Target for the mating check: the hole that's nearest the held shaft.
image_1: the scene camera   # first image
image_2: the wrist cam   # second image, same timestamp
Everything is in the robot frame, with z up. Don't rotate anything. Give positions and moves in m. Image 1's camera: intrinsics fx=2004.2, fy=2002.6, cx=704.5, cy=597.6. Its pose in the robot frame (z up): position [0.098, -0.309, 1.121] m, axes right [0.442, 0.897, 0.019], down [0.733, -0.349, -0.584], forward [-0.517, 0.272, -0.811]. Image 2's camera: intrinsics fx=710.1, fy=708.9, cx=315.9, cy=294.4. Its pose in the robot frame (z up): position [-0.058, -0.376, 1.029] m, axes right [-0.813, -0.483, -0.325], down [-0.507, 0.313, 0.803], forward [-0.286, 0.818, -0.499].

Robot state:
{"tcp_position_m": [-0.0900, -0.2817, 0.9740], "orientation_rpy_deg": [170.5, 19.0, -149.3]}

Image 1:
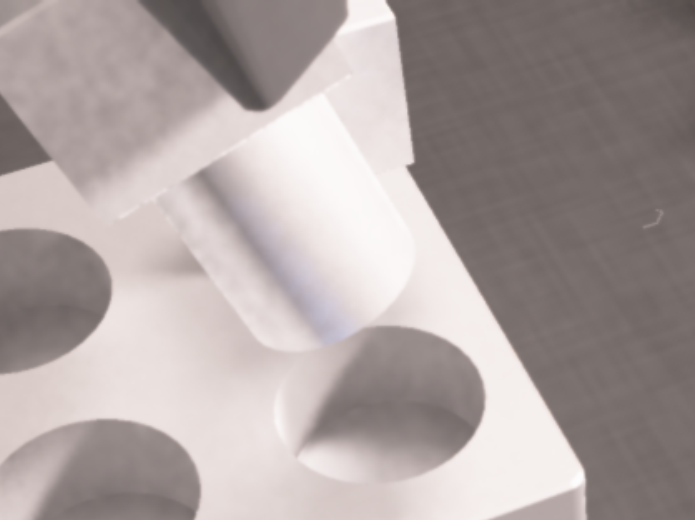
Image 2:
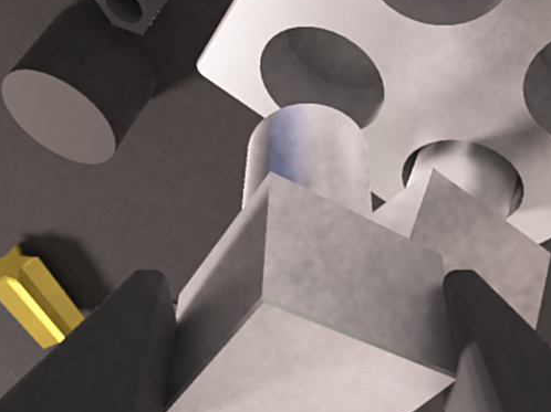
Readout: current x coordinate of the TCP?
-0.0900
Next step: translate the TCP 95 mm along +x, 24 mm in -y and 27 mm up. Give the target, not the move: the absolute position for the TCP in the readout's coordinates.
[0.0050, -0.3057, 1.0010]
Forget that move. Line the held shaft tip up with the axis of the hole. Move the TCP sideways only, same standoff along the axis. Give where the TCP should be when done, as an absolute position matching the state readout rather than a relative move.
[-0.0866, -0.2788, 0.9740]
